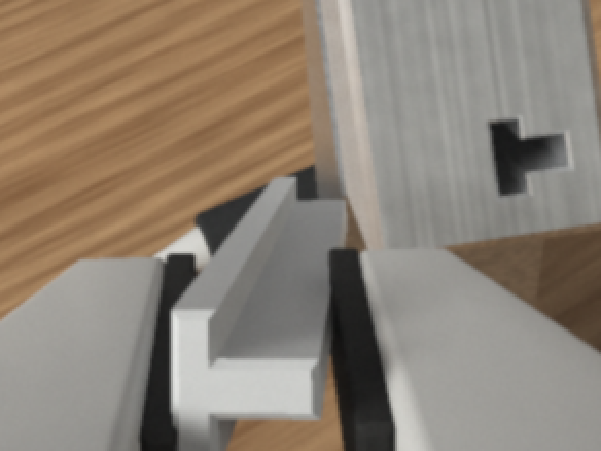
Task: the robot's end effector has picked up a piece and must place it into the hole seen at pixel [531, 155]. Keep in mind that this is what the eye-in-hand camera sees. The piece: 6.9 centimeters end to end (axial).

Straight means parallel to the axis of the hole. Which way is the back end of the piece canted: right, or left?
It's canted left.

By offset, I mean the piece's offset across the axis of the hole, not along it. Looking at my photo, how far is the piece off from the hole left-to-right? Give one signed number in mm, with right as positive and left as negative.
-29.9 mm

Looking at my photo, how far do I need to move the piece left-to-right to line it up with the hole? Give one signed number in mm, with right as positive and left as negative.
+29.9 mm

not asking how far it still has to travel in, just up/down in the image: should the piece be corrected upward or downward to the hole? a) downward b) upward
b

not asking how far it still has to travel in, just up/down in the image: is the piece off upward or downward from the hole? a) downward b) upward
a

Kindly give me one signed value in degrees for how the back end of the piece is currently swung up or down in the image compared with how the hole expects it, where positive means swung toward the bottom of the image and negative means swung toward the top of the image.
-11°

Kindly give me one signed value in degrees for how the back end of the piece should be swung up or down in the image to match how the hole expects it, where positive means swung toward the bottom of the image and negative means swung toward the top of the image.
+11°

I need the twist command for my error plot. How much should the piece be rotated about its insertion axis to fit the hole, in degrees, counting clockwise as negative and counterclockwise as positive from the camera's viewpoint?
6°
